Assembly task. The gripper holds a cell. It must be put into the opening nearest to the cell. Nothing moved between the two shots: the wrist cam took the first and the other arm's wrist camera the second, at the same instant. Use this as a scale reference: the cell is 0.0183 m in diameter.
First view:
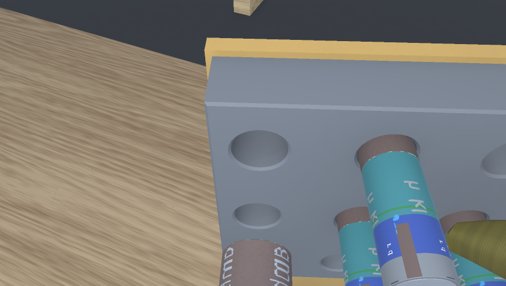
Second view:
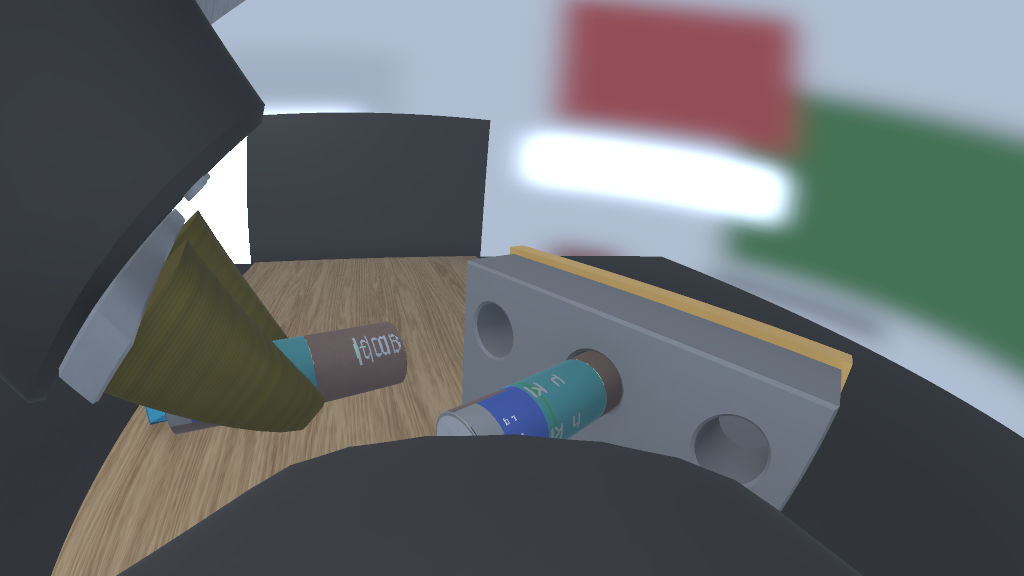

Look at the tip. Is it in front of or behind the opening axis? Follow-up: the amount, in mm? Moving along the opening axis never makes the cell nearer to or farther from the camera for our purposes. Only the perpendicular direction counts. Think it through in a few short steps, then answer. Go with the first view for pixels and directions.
The first view: tip at [256, 255], opening at [259, 151]
The second view: tip at [393, 352], opening at [492, 331]
Let g be the gap along the axis, d the offset away from the first view's camera, and s the offset to the right in the first view
s ≈ 0.1 mm
In the first view it looks 27.6 mm out along the axis: 0.76 g + 0.64 d = 27.6
In the second view it looks -1.9 mm across the axis (down is positive): 0.85 d + 0.52 s = -1.9
Solving: g = 38.2 mm, d = -2.3 mm
Final answer: 2.3 mm in front
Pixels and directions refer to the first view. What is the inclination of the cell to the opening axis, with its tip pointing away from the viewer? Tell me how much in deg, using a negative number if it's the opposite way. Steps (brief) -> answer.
If it were straight, the cell would be seen about 65° from end-on
It's seen about 63° from end-on
Its tail end leans 65 - 63 = 2° toward the viewer, so its tip points away from the viewer
Final answer: 2
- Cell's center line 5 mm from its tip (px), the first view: [256, 273]
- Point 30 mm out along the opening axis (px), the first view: [257, 232]
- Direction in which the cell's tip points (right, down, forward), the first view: [0.04, -0.72, 0.69]
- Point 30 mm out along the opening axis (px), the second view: [416, 352]
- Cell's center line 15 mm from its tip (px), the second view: [344, 362]
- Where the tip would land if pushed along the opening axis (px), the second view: [493, 325]
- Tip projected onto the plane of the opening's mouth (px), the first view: [259, 147]
